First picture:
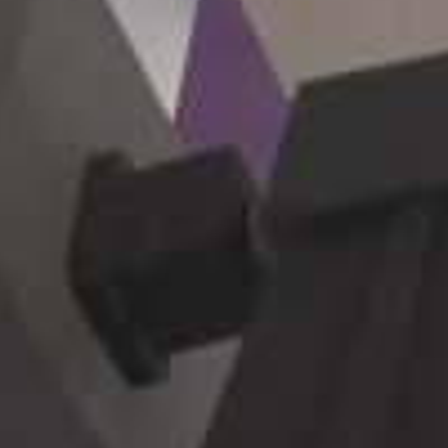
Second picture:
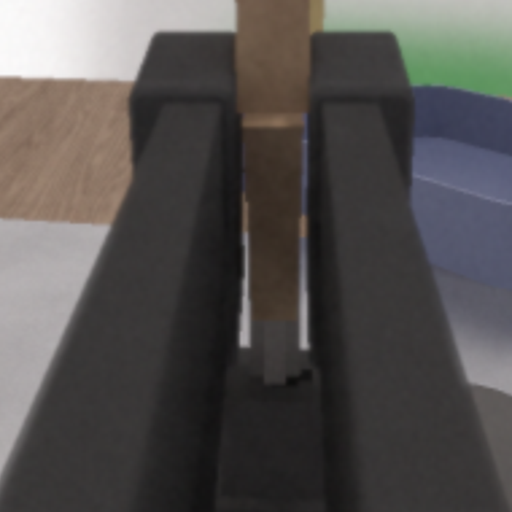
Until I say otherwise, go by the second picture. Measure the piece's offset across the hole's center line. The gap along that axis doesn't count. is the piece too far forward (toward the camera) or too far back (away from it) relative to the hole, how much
too far forward, 1 mm
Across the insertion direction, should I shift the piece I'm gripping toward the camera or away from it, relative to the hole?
I should shift it away from the camera.
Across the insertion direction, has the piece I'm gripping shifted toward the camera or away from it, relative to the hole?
It has shifted toward the camera.
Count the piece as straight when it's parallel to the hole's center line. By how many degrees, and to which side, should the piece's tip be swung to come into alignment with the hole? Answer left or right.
3 degrees, left
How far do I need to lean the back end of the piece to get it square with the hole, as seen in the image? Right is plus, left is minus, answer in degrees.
3°
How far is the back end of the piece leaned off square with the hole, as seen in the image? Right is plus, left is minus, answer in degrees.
-3°
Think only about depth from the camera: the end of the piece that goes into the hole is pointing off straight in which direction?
Away from the camera
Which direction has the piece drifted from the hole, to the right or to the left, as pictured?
It has drifted to the left.
